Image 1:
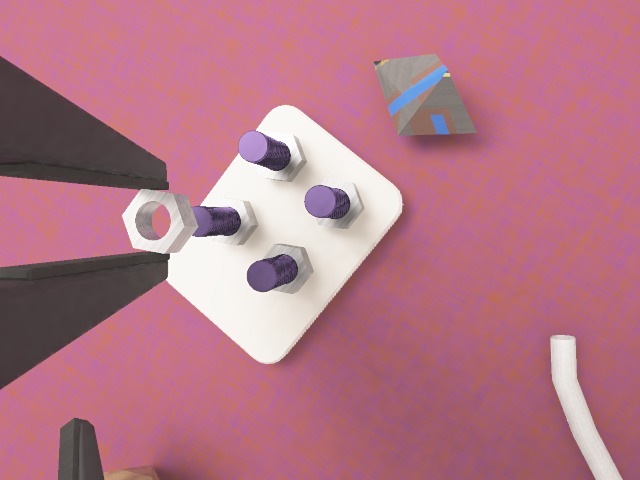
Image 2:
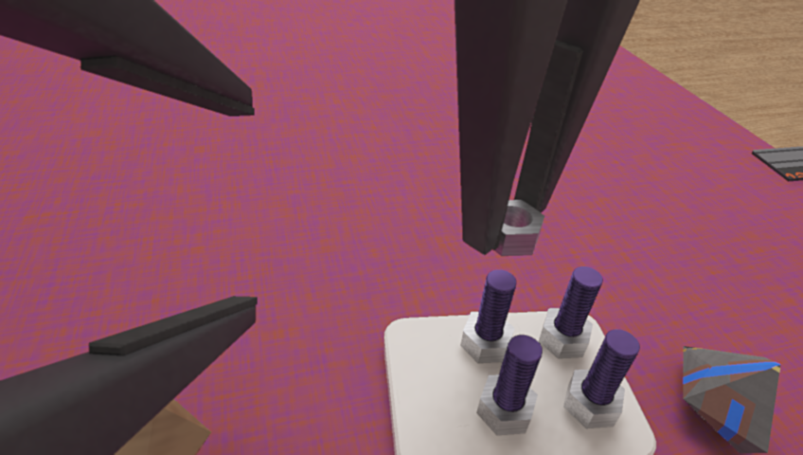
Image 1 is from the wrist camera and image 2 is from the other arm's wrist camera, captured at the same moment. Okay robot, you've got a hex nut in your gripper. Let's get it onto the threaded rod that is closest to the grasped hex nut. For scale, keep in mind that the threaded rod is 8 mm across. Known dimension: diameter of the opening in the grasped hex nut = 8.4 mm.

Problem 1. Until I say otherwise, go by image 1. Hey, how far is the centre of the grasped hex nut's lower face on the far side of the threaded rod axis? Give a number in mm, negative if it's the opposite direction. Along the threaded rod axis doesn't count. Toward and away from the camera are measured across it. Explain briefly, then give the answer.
Image 1: leading end at [168, 221], threaded rod at [197, 221]
Image 2: leading end at [509, 239], threaded rod at [501, 279]
Let g be the gap along the axis, d the offset away from image 1's camera, and s the offset downward in image 1
s ≈ -0.1 mm
In image 1 it looks 6.1 mm out along the axis: 0.42 g + 0.91 d = 6.1
In image 2 it looks 9.8 mm out along the axis: 0.73 g + 0.3 d - 0.62 s = 9.8
Solving: g = 13.1 mm, d = 0.7 mm
Final answer: 0.7
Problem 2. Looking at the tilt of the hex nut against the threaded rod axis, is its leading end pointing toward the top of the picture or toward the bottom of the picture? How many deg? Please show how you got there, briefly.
Leading end at [168, 221]
10 mm back along its center line: [144, 220]
If it were straight, that would be at [145, 221]
The difference has a component of 1.0 px toward the top of the picture
At about 4.87 px/mm, that's 1.0 / 4.87 = 0.2 mm
Its tail end leans asin(0.2 / 10) = 1° that way, so its leading end points toward the bottom of the picture
Final answer: Down, 1°
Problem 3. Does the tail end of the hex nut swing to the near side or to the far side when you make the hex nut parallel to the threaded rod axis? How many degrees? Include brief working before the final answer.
If it were straight, the hex nut would be seen about 27° from end-on
It's seen about 29° from end-on
Its tail end leans 29 - 27 = 2° to the far side, so its leading end points to the near side
Final answer: Near side, 2°
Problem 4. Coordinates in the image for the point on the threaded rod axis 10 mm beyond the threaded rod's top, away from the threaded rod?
[178, 221]
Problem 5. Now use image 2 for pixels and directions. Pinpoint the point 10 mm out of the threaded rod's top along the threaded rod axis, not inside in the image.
[509, 250]
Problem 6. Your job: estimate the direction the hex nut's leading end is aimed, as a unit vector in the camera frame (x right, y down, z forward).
[-0.05, 0.79, 0.61]
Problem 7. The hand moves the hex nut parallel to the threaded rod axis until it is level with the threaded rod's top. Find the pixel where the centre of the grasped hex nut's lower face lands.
[499, 277]
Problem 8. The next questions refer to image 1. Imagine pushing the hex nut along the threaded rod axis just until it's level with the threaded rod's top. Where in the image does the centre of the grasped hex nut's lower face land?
[194, 221]
